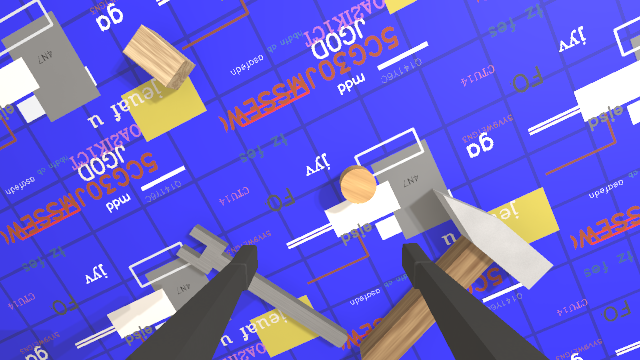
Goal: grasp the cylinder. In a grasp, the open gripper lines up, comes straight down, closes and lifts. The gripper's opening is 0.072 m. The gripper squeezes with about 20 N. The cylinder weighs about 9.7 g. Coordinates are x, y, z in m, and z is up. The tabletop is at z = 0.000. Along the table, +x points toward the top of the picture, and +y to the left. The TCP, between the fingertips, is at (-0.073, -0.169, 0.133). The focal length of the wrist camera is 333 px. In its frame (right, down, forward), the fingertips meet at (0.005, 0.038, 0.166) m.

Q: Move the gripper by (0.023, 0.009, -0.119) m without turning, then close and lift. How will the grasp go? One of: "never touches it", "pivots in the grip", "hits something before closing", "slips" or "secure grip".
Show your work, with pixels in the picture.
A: Open fingertips: (274, 175) and (360, 174)
Their height above the table: 0.015 m
Way in: a finger hits the cylinder at (370, 182).
Answer: hits something before closing

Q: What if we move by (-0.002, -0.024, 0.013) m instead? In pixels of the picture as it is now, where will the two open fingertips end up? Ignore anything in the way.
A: (303, 270) and (460, 269)

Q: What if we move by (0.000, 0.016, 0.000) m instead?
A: (225, 256) and (369, 254)
